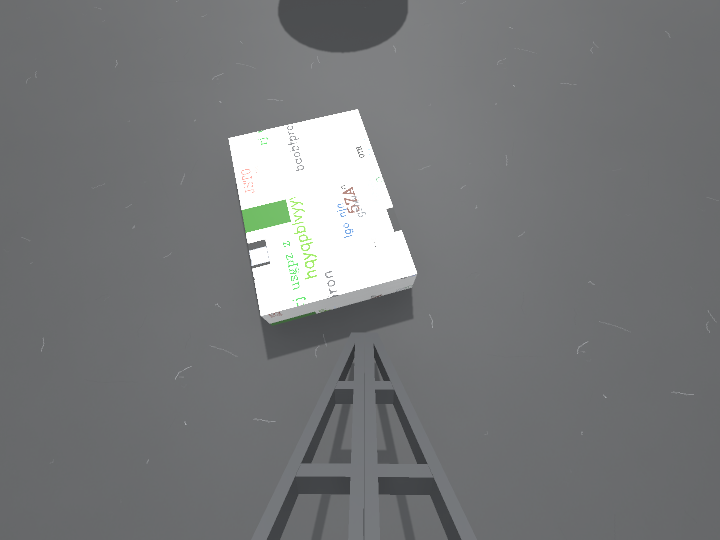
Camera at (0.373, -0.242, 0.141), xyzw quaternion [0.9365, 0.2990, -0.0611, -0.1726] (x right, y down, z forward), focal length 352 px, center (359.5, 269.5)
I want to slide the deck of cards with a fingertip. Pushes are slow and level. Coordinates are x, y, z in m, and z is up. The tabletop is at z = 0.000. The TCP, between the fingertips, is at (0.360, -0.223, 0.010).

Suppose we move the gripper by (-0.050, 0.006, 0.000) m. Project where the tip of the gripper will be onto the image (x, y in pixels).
(272, 256)

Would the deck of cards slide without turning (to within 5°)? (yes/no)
no
